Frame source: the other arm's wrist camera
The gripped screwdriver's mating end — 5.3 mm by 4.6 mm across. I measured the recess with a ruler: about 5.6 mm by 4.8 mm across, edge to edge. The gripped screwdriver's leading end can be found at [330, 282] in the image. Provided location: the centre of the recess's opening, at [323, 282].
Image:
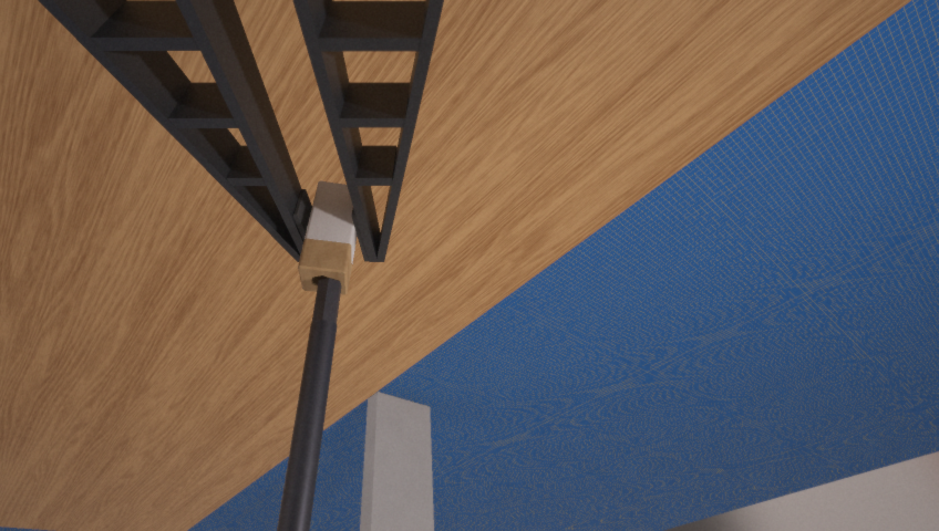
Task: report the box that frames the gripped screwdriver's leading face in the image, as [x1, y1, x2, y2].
[319, 277, 341, 287]
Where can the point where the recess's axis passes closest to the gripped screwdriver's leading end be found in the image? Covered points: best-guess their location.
[323, 283]
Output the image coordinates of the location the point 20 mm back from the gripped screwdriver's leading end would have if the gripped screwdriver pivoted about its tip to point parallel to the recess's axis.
[313, 370]
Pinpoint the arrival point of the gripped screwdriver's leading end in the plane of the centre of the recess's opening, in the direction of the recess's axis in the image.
[330, 281]
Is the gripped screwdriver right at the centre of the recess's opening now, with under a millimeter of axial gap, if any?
yes
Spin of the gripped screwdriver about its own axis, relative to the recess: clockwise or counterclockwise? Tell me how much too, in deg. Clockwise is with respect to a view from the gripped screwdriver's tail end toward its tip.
4° counterclockwise
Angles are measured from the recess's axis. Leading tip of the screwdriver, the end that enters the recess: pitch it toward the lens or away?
Away
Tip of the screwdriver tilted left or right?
Left
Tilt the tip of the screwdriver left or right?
Right
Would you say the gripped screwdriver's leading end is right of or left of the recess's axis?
right
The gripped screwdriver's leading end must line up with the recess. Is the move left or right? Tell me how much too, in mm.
1.4 mm left
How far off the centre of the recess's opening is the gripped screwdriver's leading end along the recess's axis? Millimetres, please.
0.2 mm
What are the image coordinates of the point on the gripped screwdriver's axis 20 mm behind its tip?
[317, 371]
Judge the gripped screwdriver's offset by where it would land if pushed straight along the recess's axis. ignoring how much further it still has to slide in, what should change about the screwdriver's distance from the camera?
make it farther
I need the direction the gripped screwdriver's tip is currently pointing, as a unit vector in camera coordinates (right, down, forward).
[-0.01, -0.87, 0.49]
